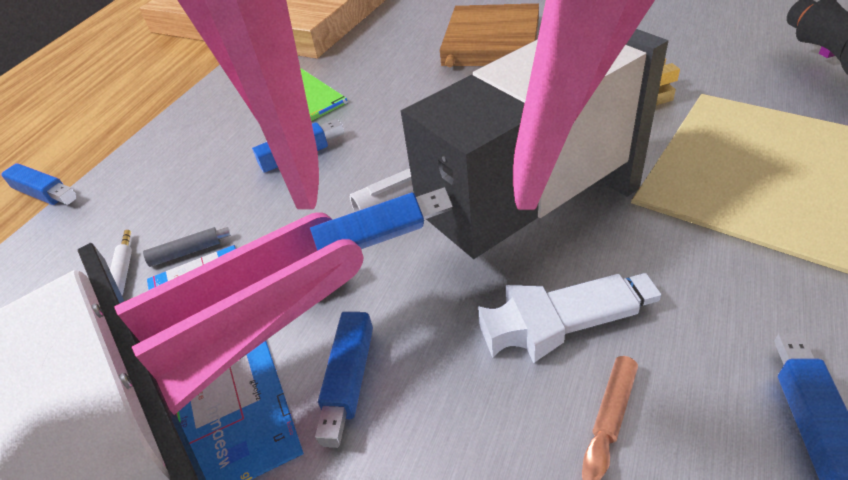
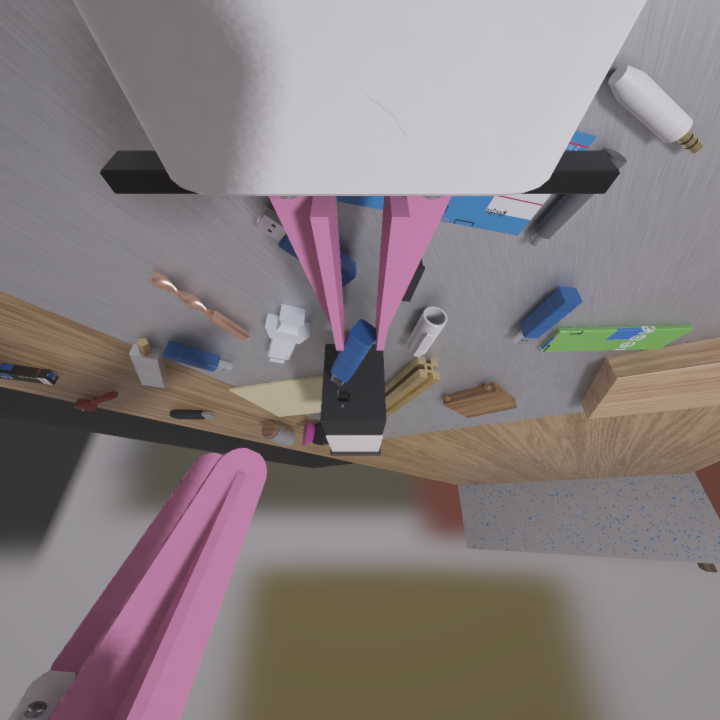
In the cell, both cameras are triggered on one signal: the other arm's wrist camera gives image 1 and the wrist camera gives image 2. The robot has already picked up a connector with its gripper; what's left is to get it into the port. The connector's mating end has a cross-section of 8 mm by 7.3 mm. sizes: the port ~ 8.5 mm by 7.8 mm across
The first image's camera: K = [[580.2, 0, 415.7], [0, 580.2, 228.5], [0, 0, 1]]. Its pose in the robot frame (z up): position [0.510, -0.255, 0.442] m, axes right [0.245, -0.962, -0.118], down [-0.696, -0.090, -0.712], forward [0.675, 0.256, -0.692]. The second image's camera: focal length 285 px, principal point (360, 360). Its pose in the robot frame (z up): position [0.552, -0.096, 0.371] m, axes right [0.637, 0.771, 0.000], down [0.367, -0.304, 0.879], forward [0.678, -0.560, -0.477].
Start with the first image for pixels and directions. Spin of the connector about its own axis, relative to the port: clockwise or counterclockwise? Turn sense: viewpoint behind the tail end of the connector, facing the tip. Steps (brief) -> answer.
Across its tip, its midline runs from (444, 190) to (452, 209)
Matched to the port, that would run from (444, 193) to (452, 206)
So it's rolled about 32° clockwise
Answer: Clockwise
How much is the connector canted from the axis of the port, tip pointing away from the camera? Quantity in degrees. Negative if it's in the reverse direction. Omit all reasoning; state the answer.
-14
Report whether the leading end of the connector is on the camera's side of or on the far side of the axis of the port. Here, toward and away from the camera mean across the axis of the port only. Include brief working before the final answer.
The first image: tip at (448, 199), port at (446, 173)
The second image: tip at (338, 379), port at (342, 395)
Let g be the gap along the axis, d the offset away from the first image's camera, and s the offset downward in the first image
s ≈ 9.0 mm
In the first image it looks 4.2 mm out along the axis: 0.9 g + 0.44 d - 0.01 s = 4.2
In the second image it looks -1.5 mm across the axis (right is positive): 0.81 d - 0.59 s = -1.5
Solving: g = 2.5 mm, d = 4.7 mm
Answer: Far side
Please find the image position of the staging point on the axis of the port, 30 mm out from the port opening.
(379, 211)
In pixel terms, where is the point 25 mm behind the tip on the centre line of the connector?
(385, 221)
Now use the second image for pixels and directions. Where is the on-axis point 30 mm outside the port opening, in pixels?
(339, 374)
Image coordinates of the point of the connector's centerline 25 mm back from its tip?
(349, 360)
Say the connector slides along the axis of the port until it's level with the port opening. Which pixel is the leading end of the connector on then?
(338, 381)
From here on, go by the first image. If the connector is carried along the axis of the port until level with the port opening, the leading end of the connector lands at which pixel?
(453, 196)
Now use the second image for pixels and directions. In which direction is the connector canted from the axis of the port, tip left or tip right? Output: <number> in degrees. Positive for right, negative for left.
-18
